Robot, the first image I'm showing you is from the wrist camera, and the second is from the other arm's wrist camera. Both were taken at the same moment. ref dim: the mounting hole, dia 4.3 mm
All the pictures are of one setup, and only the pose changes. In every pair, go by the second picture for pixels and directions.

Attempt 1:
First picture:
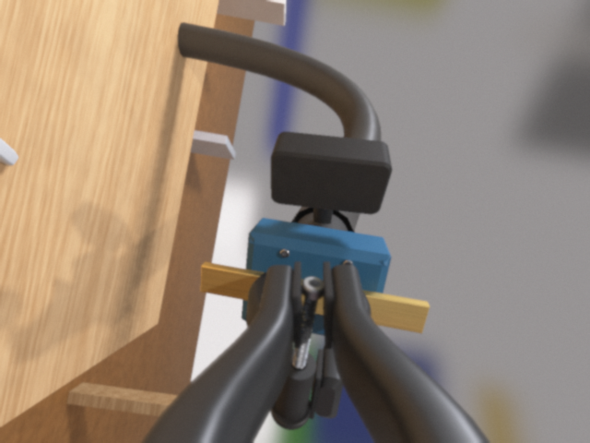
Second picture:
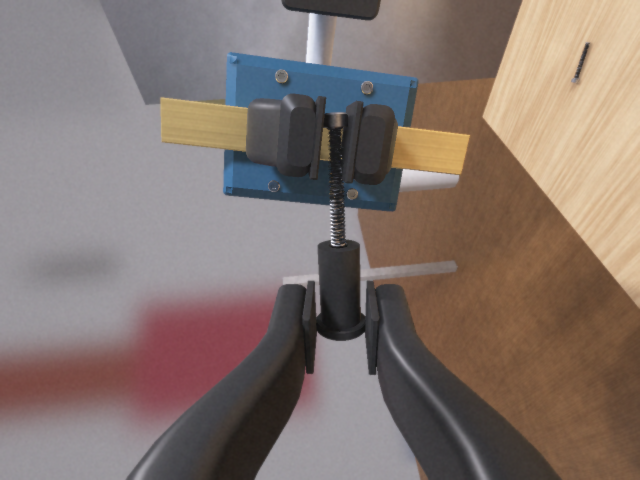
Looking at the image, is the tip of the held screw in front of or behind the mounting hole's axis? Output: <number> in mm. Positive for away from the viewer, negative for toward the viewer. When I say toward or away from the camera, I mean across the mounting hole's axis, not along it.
0.0
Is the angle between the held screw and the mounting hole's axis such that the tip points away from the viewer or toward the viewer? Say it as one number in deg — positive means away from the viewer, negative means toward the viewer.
0.1
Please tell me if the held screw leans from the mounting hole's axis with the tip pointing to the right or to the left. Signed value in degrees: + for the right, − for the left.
0.0
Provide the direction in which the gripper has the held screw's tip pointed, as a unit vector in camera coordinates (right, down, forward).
[0.04, 0.96, 0.28]

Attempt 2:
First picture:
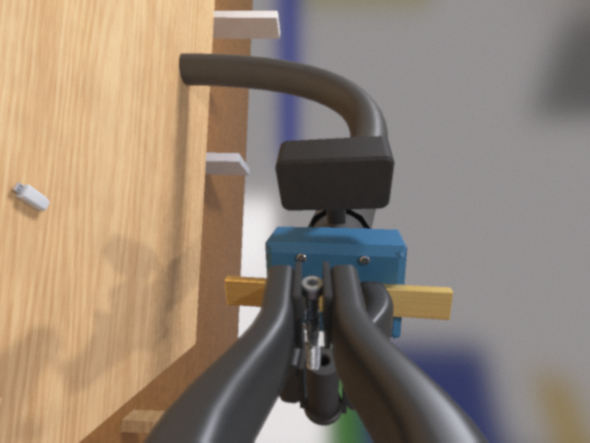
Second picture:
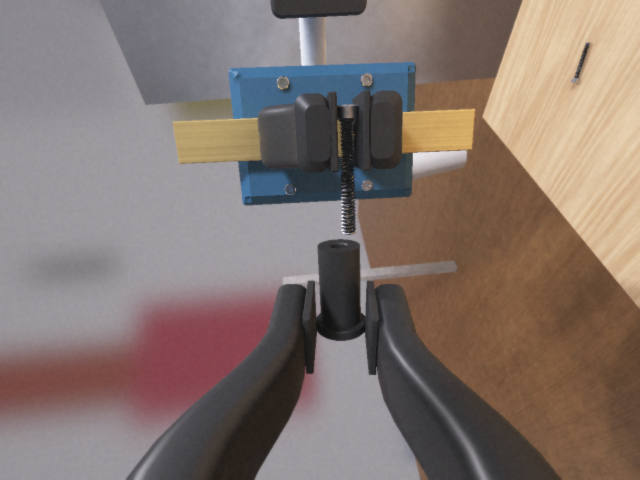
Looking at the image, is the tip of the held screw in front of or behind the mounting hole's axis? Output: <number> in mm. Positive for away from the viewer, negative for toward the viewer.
4.0
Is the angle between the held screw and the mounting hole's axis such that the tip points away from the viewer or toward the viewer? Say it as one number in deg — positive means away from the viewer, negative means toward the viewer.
0.0
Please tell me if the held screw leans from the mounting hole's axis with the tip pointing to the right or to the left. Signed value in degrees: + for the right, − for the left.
0.0
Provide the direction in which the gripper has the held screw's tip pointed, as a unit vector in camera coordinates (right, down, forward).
[0.04, 0.96, 0.28]

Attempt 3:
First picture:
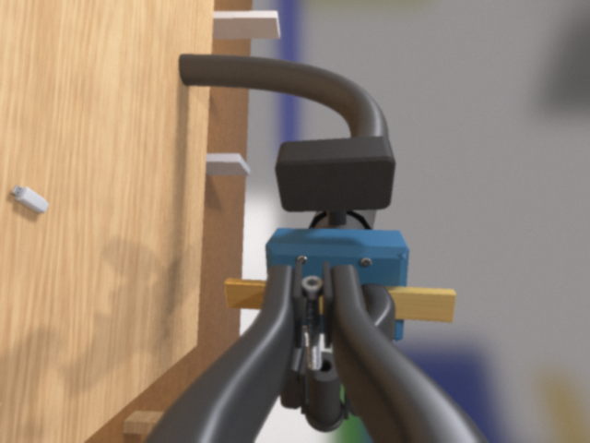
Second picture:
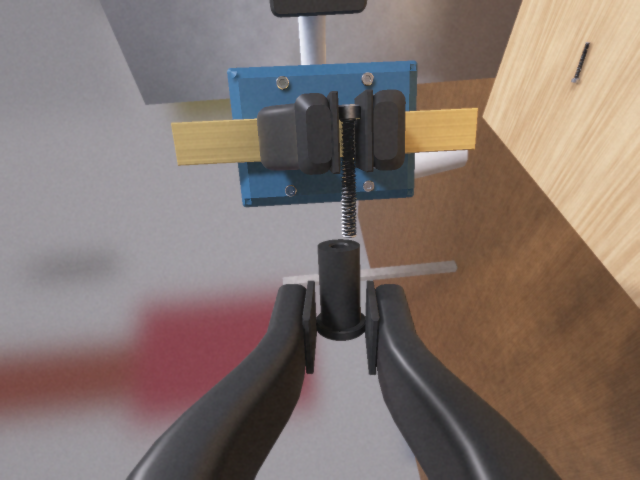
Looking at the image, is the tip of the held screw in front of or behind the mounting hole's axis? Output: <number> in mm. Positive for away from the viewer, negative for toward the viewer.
1.7
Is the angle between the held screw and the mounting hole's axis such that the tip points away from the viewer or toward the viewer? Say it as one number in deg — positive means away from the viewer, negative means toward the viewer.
-0.1
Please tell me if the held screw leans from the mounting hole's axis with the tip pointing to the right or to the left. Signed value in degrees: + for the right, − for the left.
-0.6
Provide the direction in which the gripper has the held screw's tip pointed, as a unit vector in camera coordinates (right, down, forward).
[0.03, 0.96, 0.28]

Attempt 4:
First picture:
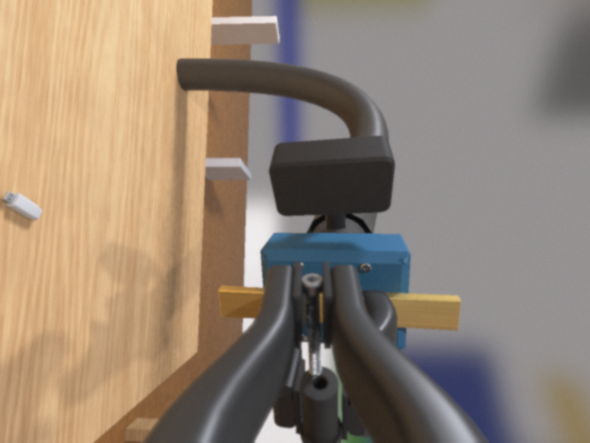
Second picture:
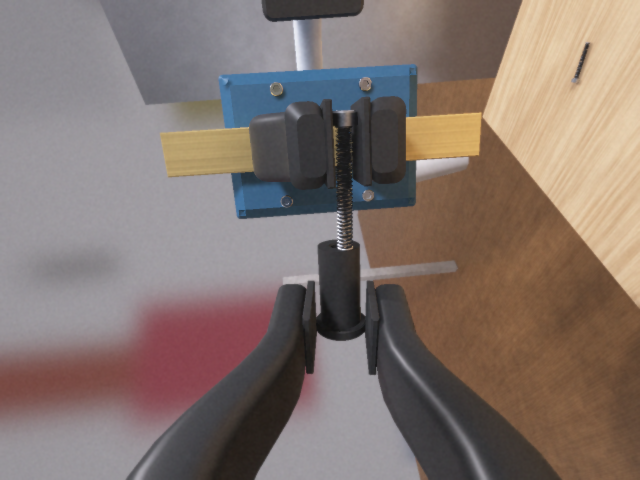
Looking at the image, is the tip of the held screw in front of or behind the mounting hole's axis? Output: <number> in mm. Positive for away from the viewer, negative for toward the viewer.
-3.5
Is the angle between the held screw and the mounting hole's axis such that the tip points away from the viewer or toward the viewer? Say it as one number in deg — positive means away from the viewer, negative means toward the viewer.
5.0
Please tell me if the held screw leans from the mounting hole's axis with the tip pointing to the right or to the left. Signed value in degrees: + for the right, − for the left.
-0.6
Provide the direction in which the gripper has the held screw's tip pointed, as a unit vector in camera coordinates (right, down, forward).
[0.04, 0.93, 0.36]

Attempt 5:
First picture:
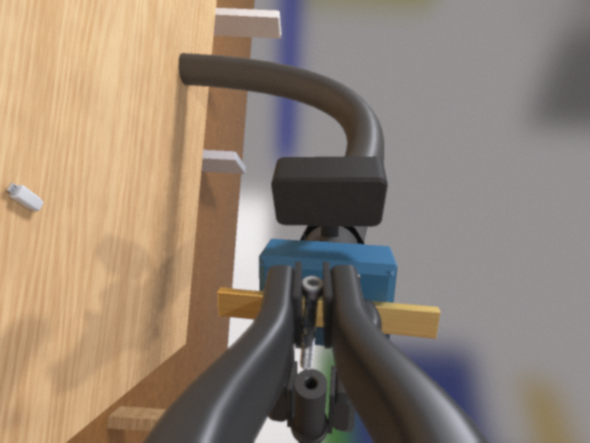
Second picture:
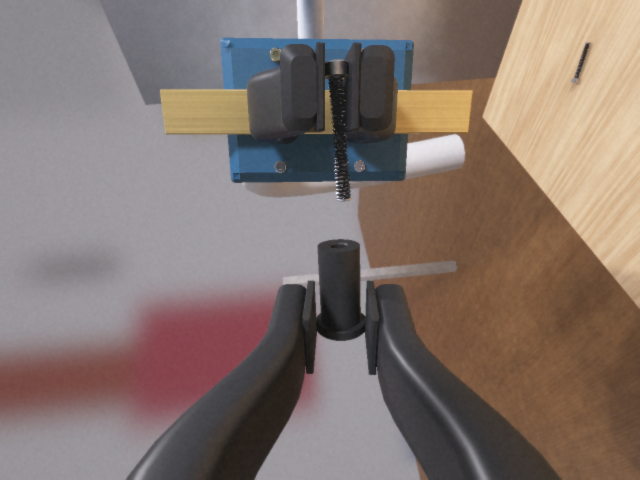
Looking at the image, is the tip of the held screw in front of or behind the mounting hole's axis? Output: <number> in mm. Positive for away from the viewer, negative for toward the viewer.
2.3
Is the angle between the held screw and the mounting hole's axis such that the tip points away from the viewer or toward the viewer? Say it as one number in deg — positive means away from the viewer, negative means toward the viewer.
0.2
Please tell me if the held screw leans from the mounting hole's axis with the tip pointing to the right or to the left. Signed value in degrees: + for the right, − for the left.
2.3
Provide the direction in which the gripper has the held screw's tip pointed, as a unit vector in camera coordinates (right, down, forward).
[0.08, 0.96, 0.28]
